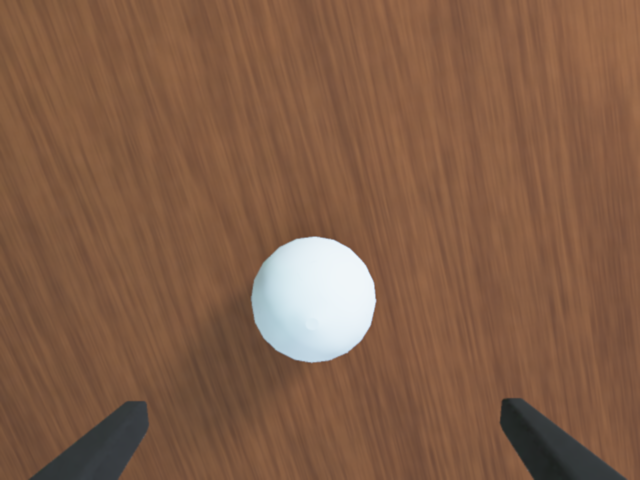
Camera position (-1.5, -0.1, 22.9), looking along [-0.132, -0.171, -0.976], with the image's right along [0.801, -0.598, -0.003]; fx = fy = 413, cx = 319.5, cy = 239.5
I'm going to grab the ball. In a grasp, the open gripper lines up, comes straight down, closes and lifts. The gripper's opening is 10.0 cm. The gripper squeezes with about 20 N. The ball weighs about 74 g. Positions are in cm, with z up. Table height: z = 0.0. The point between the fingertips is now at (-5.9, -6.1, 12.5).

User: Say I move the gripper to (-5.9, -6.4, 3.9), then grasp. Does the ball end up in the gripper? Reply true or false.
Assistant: true

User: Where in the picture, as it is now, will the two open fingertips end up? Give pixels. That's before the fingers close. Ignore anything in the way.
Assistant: (225, 309) and (430, 307)

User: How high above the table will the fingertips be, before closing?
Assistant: 3.9 cm

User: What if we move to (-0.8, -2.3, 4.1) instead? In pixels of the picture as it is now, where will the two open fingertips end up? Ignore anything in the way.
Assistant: (252, 178) and (473, 176)

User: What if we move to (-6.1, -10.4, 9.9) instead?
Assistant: (250, 458) and (525, 456)
